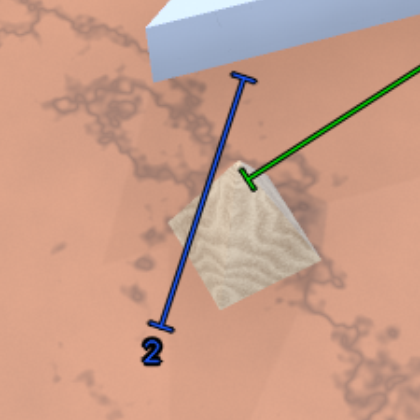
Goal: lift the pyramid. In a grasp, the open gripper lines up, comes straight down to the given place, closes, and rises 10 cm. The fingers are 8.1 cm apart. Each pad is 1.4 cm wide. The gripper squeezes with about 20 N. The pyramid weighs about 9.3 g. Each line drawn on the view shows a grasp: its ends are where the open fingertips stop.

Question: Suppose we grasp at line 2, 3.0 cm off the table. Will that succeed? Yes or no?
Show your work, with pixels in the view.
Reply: Open fingertips: [160, 326] and [243, 77]
Way in: clear.
The fingers overlap it by 1.0 cm from their tips.
They meet a corner or a slope.
That's too steep for friction to hold.
Answer: No
